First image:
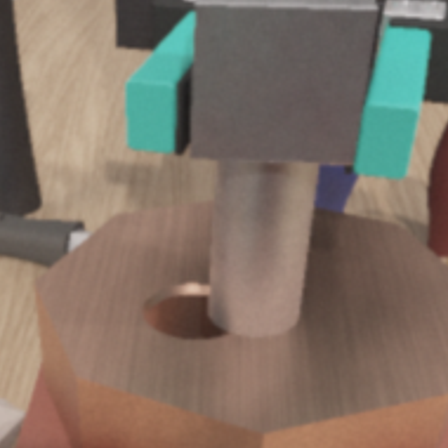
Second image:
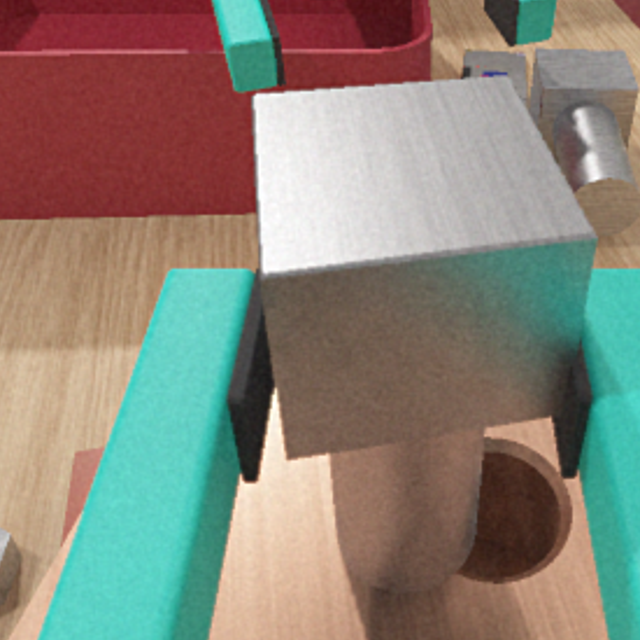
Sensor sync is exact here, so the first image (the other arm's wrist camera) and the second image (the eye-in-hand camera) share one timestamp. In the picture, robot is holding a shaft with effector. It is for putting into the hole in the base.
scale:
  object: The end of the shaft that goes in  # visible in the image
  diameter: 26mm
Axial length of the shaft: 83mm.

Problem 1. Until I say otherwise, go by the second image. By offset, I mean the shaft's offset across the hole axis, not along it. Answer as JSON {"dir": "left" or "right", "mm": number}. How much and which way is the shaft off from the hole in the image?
{"dir": "left", "mm": 16.1}
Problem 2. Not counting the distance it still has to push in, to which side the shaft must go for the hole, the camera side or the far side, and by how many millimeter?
To the far side, 5.0 mm.
